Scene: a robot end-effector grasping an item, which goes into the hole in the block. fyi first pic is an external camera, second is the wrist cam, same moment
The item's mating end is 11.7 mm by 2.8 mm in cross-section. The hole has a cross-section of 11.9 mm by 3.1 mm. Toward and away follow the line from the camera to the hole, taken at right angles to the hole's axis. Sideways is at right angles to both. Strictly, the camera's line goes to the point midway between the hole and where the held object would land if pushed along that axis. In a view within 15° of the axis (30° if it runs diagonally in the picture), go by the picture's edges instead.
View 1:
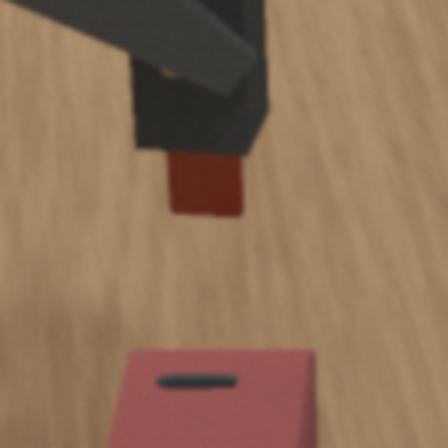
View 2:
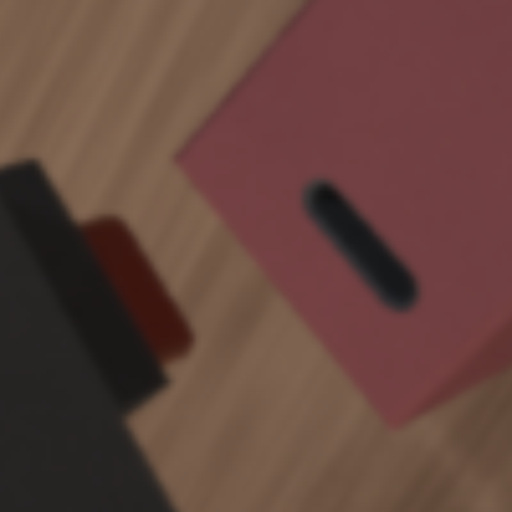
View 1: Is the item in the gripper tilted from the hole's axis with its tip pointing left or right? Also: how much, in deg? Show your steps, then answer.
Tip at (207, 212)
10 mm back along its center line: (204, 153)
If it were straight, that would be at (204, 153)
The difference has a component of 0.0 px left
At about 6.8 px/mm, that's 0.0 / 6.8 = 0.0 mm
Its rear end leans asin(0.0 / 10) = 0° that way
Answer: 0°

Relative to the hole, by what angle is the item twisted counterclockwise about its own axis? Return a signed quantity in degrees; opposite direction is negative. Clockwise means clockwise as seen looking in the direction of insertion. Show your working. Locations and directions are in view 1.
Across its tip, its midline runs from (171, 210) to (242, 214)
Matched to the hole, that would run from (170, 212) to (243, 212)
So it's rolled about 7° clockwise
Answer: -7

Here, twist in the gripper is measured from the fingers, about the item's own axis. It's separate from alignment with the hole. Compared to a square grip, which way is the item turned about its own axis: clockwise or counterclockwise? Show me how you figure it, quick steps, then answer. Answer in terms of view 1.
Across its tip, its midline runs from (171, 210) to (242, 214)
Square in the fingers, that would run from (170, 216) to (243, 208)
So it's rolled about 20° clockwise
Answer: Clockwise
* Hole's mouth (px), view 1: (197, 381)
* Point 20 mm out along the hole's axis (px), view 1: (191, 268)
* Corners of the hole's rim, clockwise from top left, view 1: (160, 376), (236, 375), (234, 386), (158, 387)
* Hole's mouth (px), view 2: (359, 243)
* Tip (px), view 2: (147, 283)
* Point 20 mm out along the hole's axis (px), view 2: (238, 287)
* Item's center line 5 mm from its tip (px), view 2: (109, 296)
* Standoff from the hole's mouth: 29.5 mm
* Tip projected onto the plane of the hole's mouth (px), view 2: (336, 219)
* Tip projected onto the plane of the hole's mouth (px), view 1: (215, 380)
